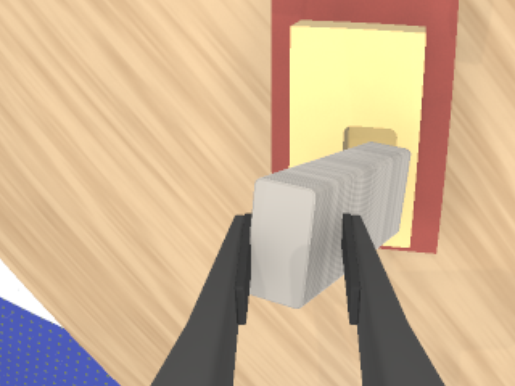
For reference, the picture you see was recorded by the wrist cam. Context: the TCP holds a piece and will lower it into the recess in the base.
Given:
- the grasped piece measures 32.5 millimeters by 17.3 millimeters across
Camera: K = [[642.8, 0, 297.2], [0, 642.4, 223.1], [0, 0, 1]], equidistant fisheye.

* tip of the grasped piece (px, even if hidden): (383, 187)
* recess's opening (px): (368, 172)
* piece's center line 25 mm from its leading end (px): (359, 200)
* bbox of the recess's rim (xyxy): [340, 125, 397, 217]
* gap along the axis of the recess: 5 mm
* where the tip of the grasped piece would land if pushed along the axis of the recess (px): (384, 183)

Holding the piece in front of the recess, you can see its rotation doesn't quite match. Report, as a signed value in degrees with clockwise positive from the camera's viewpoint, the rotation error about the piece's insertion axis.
+3 degrees

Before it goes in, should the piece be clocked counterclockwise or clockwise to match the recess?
counterclockwise

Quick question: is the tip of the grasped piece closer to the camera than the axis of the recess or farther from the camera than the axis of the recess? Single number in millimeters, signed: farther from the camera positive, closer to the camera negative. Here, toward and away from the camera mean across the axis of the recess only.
3

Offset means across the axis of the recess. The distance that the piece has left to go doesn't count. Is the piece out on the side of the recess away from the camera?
Yes

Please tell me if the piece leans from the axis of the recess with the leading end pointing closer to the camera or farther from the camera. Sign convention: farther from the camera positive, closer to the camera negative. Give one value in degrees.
6

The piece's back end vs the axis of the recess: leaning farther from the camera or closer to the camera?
closer

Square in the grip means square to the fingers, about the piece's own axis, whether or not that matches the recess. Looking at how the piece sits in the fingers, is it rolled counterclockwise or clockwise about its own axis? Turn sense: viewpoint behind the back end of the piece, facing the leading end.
clockwise

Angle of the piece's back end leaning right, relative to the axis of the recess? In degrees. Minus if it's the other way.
-17

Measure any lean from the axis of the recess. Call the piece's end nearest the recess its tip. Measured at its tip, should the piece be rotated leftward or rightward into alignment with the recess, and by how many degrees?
Leftward, 17°
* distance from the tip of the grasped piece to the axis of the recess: 7 mm
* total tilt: 18 degrees
